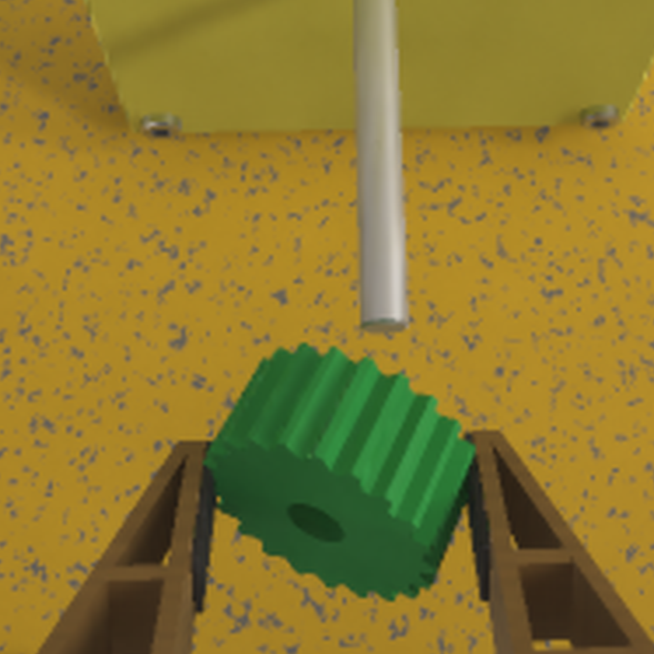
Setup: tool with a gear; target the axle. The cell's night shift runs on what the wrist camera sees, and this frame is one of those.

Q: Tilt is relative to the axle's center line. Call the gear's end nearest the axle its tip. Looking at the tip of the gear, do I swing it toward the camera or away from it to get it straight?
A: Toward
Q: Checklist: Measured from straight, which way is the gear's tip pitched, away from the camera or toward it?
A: The tip is pitched 21° away from the camera.
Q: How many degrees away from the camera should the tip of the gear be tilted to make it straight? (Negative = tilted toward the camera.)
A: -21°
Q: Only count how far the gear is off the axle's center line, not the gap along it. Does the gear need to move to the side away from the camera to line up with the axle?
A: No
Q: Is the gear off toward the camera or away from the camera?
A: away from the camera
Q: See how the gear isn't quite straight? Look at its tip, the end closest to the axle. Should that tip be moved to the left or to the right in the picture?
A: Left
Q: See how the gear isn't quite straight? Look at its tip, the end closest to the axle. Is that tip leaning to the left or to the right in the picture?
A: Right
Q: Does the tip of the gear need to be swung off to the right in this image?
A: No.
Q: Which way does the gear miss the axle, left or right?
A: left
